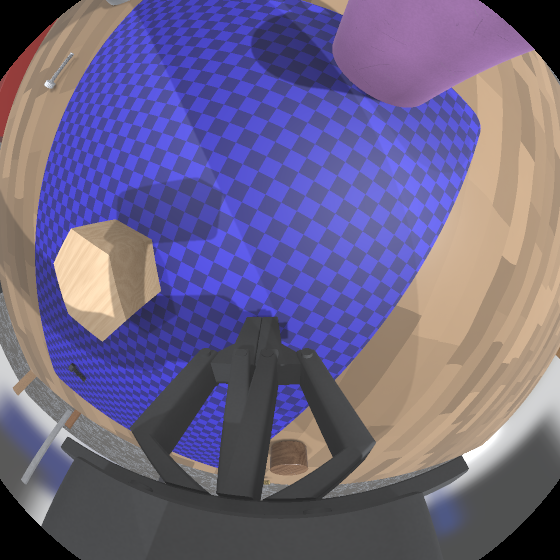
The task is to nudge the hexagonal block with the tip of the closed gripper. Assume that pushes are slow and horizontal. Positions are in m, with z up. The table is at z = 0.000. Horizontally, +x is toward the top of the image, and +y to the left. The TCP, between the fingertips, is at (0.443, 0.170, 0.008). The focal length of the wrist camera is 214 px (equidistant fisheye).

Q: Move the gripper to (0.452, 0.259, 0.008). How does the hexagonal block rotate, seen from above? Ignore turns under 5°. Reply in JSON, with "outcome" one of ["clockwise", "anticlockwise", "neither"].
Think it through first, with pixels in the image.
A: The push goes from (262, 326) to (125, 305).
In the image, it goes mostly left.
The center of mass is at (105, 277). Projected to the push's height, it's at (115, 272).
The push's line passes below the center of mass.
Pushing left, below the center of mass, turns it clockwise.
Answer: {"outcome": "clockwise"}
